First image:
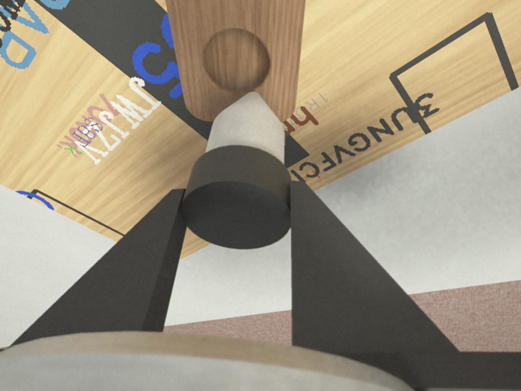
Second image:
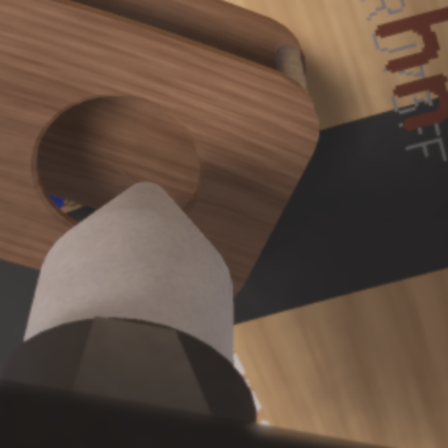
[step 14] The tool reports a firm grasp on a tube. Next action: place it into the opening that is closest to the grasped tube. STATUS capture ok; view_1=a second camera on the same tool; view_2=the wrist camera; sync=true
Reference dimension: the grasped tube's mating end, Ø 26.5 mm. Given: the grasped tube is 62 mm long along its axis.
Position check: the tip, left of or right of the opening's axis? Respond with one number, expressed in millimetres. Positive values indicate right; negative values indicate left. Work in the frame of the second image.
5.6

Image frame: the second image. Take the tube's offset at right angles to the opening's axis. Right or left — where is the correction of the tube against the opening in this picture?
Left

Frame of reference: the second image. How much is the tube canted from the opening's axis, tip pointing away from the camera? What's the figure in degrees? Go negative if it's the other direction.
-0.8

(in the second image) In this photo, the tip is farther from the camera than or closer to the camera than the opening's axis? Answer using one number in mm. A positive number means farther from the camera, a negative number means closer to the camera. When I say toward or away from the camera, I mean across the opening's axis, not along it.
-7.9

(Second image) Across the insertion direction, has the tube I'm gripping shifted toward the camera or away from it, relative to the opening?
It has shifted toward the camera.
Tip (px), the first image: x=253, y=99
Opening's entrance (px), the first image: x=236, y=64
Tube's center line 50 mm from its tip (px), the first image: x=240, y=189
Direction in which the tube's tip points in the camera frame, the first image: [0.06, -0.75, 0.66]
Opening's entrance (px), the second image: x=117, y=172
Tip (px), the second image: x=146, y=199
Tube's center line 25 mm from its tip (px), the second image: x=134, y=298
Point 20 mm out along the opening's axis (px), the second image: x=106, y=233
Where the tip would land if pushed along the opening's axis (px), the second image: x=153, y=138
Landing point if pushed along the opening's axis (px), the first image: x=256, y=73
